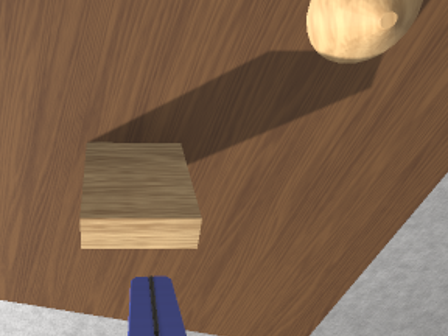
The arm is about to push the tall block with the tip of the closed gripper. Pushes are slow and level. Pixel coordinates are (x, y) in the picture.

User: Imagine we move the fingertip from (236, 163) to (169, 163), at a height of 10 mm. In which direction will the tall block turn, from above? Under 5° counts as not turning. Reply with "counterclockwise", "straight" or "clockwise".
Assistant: straight
